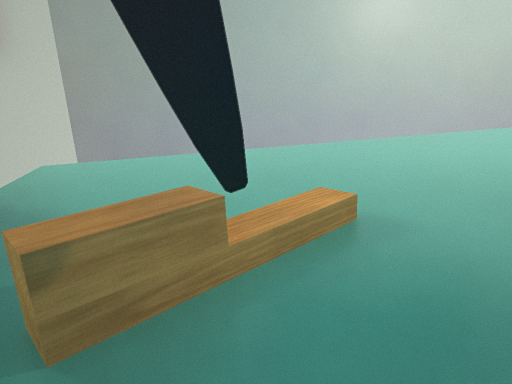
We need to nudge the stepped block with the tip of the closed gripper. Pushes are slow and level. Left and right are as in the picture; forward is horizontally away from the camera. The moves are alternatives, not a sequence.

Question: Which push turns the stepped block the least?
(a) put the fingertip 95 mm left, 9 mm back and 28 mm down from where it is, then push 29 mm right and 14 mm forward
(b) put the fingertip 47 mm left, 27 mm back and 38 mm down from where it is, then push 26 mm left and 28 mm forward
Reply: (a)
